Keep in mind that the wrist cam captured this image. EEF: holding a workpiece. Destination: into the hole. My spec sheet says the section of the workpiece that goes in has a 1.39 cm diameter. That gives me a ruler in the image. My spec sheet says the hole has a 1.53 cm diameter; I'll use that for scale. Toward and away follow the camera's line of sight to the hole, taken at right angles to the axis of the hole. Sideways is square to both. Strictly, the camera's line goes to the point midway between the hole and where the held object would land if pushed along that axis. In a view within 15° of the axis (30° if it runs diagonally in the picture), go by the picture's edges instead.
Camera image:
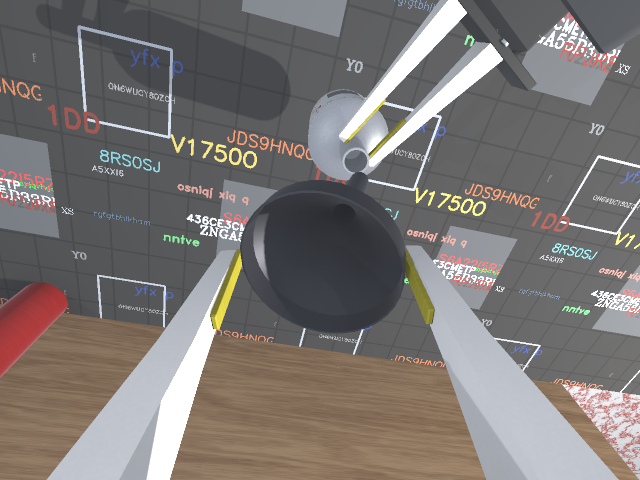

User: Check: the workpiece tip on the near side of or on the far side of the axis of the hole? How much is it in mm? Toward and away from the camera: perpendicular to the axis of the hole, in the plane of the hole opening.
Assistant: far side, 4 mm
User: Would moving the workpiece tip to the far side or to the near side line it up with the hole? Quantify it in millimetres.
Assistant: near side, 4 mm
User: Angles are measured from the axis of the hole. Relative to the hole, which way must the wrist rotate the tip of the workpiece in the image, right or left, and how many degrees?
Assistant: Left, 14.7 degrees
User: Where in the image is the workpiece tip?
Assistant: [359, 180]
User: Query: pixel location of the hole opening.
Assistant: [355, 161]
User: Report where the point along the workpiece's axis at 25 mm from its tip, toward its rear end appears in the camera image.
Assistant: [352, 196]
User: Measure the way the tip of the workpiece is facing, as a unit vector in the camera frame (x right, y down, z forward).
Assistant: [0.25, -0.48, 0.84]
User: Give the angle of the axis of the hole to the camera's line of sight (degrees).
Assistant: 16.8°
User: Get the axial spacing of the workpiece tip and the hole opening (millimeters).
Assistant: 28 mm
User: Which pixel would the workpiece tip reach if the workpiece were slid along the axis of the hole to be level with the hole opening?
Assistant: [354, 167]
